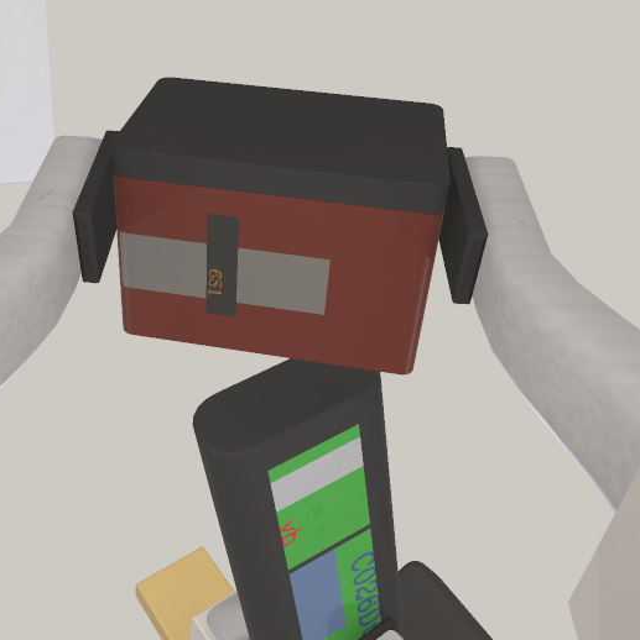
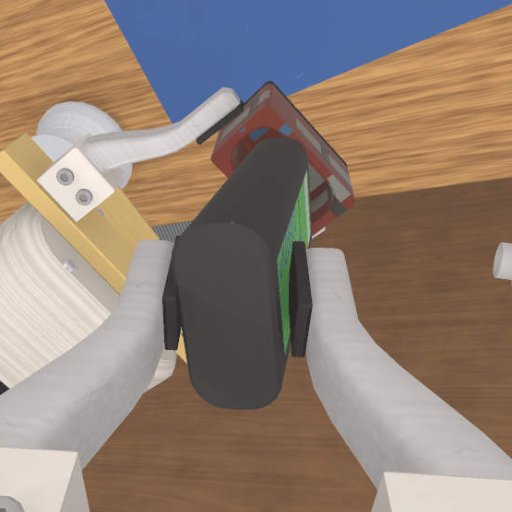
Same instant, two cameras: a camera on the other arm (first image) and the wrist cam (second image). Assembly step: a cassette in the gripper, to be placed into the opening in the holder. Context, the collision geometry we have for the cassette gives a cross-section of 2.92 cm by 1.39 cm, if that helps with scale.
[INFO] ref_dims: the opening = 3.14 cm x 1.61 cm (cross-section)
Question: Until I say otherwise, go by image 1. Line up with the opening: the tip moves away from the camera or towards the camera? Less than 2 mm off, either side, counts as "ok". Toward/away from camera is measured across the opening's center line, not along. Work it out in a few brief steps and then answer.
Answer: Image 1: tip at [286, 393], opening at [275, 300]
Image 2: tip at [281, 198], opening at [283, 180]
Let g be the gap along the axis, d the offset away from image 1's camera, and s the offset to the right in image 1
s ≈ 2.6 mm
In image 1 it looks 13.5 mm out along the axis: 0.78 g - 0.62 d + 0.01 s = 13.5
In image 2 it looks -0.4 mm across the axis (right is positive): 0.8 d - 0.6 s = -0.4
Solving: g = 18.4 mm, d = 1.5 mm
Answer: ok
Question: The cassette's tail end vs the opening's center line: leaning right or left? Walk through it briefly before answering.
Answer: Tip at [286, 393]
50 mm back along its center line: [321, 592]
If it were straight, that would be at [270, 591]
The difference has a component of 51.3 px right
At about 5.52 px/mm, that's 51.3 / 5.52 = 9.3 mm
Its tail end leans asin(9.3 / 50) = 11° that way, so its tip points left
Answer: right
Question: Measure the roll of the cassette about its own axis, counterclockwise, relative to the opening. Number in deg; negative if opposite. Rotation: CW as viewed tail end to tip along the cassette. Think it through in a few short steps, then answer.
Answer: Across its tip, its midline runs from [202, 434] to [365, 355]
Matched to the opening, that would run from [197, 391] to [381, 394]
So it's rolled about 37° clockwise
Answer: -37
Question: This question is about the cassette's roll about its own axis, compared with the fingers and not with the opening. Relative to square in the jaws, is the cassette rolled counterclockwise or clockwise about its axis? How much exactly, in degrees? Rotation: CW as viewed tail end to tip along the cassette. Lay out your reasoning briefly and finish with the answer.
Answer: Across its tip, its midline runs from [202, 434] to [365, 355]
Square in the fingers, that would run from [209, 443] to [356, 348]
So it's rolled about 9° counterclockwise
Answer: 9 degrees counterclockwise
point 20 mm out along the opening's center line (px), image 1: [268, 406]
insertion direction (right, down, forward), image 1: [0.03, -0.86, -0.51]
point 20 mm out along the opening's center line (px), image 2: [283, 212]
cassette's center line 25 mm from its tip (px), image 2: [267, 230]
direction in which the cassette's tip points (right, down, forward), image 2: [0.22, -0.40, 0.89]
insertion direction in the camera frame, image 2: [0.11, -0.54, 0.83]
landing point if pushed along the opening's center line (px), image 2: [282, 170]
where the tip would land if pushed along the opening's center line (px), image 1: [295, 295]
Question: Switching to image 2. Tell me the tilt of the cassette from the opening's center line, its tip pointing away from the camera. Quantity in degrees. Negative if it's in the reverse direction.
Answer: 9
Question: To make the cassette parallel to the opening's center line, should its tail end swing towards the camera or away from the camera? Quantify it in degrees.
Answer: 9 degrees away
